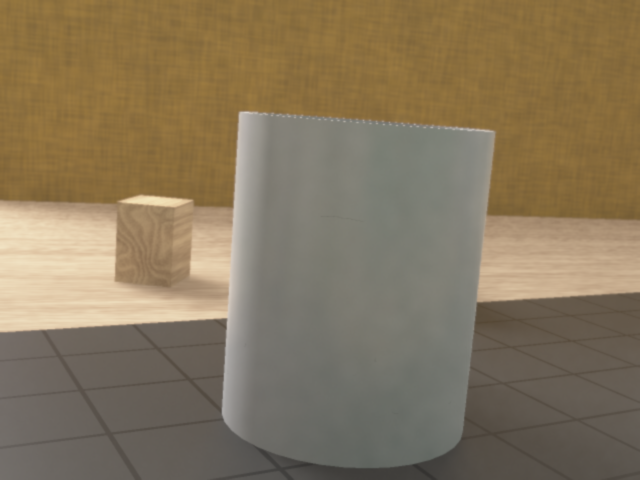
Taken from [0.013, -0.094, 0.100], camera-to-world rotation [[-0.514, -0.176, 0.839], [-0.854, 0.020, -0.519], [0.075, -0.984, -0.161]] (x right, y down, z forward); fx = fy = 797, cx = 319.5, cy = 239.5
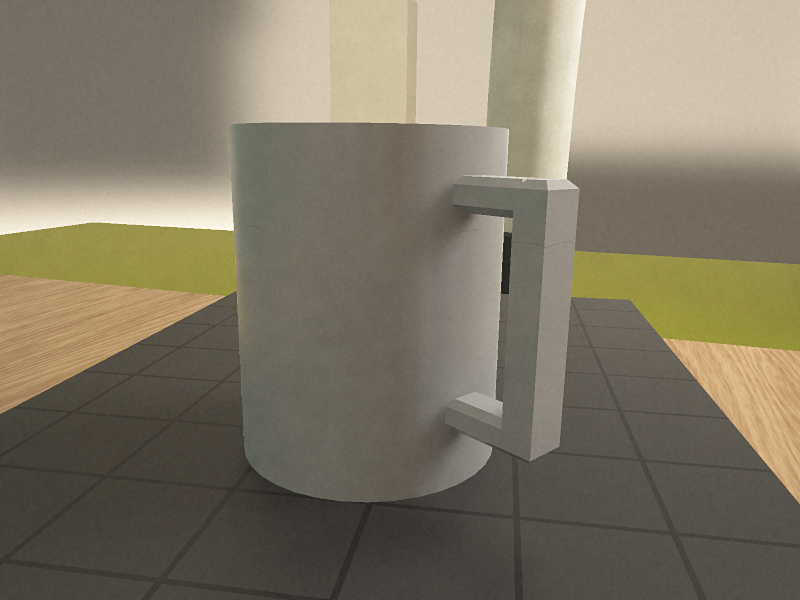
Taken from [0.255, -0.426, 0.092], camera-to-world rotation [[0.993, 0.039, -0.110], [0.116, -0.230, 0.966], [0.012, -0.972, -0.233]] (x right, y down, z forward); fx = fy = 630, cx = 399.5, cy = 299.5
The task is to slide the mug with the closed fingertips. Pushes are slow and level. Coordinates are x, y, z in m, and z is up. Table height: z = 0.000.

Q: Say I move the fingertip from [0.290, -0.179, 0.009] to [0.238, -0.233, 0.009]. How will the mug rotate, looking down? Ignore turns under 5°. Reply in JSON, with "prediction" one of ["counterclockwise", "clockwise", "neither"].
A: {"prediction": "neither"}

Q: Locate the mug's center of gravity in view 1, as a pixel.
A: [354, 288]
